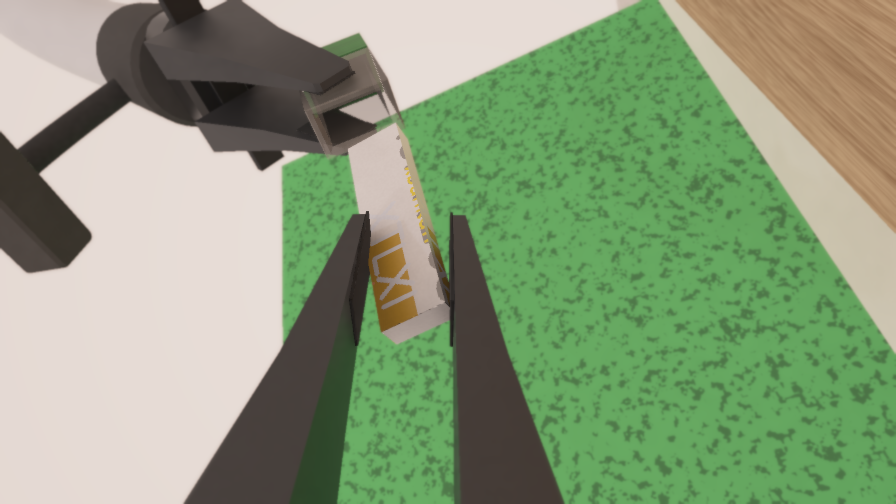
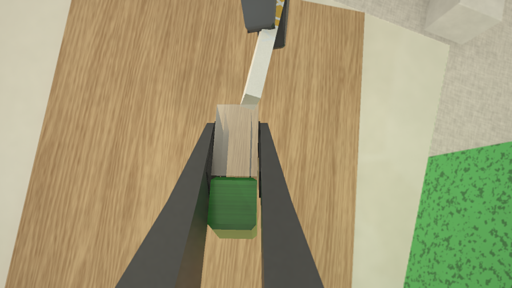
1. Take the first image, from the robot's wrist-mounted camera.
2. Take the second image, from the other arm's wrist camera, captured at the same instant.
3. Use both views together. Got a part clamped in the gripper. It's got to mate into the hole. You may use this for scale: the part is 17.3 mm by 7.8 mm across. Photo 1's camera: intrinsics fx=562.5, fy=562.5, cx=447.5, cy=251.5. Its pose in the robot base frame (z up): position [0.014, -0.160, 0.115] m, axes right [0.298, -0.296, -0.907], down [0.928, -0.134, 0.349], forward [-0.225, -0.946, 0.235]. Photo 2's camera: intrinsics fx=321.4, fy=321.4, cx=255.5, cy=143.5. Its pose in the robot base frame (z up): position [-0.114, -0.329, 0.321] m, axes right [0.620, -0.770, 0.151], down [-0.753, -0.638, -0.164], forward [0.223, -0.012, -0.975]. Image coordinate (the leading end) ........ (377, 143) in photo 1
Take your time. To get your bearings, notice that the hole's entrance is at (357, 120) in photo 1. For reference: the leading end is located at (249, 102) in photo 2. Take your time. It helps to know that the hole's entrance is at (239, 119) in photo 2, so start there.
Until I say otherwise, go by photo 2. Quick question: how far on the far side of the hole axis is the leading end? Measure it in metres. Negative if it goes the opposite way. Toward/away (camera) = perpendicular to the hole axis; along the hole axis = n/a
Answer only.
+0.0028
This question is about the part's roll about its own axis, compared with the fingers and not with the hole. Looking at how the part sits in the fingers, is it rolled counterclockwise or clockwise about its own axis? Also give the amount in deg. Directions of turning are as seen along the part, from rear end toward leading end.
counterclockwise, 26.2 degrees
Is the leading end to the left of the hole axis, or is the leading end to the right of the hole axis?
right
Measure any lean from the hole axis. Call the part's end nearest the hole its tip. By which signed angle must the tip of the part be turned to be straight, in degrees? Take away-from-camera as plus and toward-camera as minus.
-7.9°
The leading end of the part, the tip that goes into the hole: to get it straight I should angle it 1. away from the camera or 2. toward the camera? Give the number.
2
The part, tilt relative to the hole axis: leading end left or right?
left
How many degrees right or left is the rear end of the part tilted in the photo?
11.2° right.
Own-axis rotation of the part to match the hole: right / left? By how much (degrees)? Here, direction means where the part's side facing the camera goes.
left, 13.0 degrees
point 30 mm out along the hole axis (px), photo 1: (375, 162)
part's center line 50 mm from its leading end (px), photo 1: (406, 266)
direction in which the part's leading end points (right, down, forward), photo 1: [-0.23, -0.75, 0.62]
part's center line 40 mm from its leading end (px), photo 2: (266, 36)
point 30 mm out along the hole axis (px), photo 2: (242, 68)
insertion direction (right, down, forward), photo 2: [-0.02, 0.91, -0.41]
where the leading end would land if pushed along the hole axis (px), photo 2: (249, 122)
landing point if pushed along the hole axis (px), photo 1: (371, 129)
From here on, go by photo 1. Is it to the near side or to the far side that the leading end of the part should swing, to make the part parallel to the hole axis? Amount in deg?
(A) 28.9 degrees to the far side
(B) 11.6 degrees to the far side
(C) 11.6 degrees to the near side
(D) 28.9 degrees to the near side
B
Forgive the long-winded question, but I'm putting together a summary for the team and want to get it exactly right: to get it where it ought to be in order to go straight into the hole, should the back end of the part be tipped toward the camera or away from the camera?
Toward
